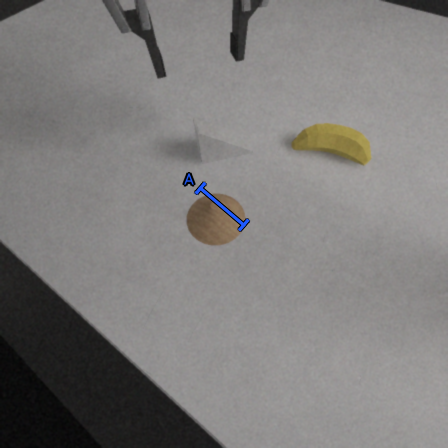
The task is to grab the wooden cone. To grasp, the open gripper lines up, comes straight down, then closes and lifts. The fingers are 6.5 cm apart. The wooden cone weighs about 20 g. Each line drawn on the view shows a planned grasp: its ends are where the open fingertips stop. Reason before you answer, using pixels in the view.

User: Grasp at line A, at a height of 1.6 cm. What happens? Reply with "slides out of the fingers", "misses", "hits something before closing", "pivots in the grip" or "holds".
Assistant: Open fingertips: (200, 188) and (243, 224)
Way in: clear.
The fingers overlap it by 1.0 cm from their tips.
They meet a corner or a slope.
That's too steep for friction to hold.
Answer: slides out of the fingers
